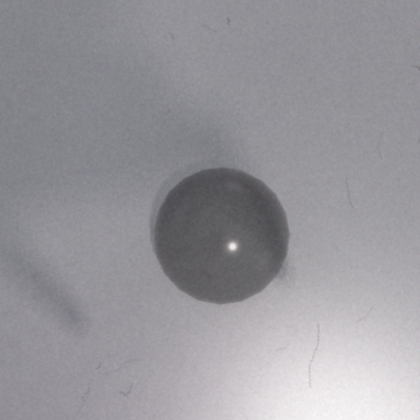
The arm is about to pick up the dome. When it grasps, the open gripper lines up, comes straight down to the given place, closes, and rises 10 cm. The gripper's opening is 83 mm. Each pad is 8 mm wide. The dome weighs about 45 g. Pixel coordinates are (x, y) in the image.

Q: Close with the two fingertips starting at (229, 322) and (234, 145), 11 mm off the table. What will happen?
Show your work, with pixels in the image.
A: Way in: clear.
The fingers overlap it by 22 mm from their tips.
Width at the pads: 61 mm
Once gripped, the pads press on it about 25° from head-on.
Weight: about 45 g
Center of mass: (221, 230), 5 mm horizontally from the middle of where it's gripped
The pads can hold that.
Answer: It's held firmly, and lifts cleanly.
